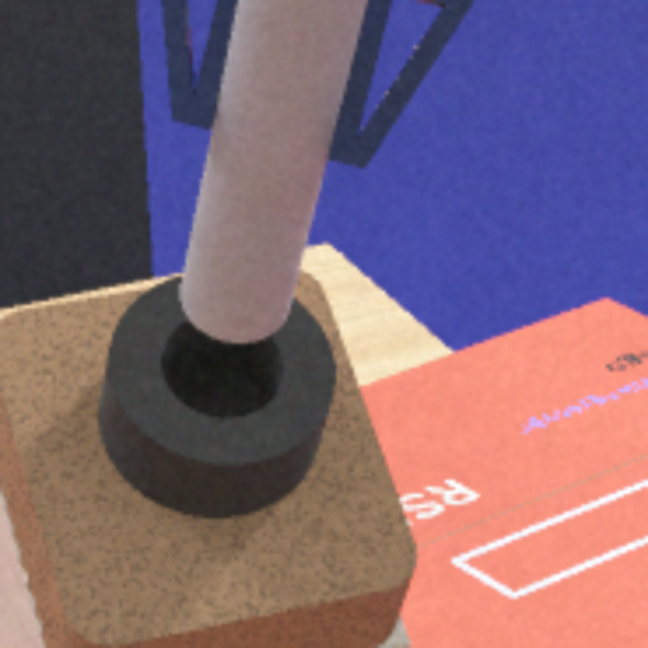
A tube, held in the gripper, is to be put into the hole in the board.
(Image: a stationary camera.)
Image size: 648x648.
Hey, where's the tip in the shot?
(235, 296)
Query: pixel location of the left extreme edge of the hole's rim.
(162, 351)
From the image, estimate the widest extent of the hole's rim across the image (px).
124 px
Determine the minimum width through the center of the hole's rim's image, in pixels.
102 px
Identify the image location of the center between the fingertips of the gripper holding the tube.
(269, 144)
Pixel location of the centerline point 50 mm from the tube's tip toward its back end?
(293, 37)
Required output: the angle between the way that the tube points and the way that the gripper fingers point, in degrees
52°
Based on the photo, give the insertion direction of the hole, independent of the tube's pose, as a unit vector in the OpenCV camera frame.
[-0.18, 0.61, 0.77]
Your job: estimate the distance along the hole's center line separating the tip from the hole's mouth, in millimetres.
14.1 mm
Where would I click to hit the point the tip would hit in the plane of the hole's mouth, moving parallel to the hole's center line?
(221, 360)
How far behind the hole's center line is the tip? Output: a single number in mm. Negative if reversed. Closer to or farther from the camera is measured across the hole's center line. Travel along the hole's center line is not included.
0.7
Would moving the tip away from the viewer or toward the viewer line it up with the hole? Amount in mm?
toward, 0.7 mm
